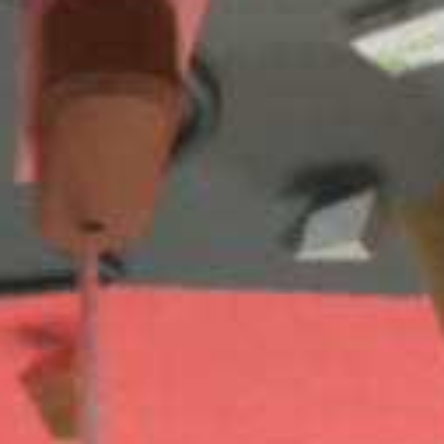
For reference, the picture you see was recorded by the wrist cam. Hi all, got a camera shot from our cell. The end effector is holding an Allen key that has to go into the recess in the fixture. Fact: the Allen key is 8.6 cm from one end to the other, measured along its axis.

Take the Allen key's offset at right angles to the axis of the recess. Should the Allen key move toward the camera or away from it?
toward
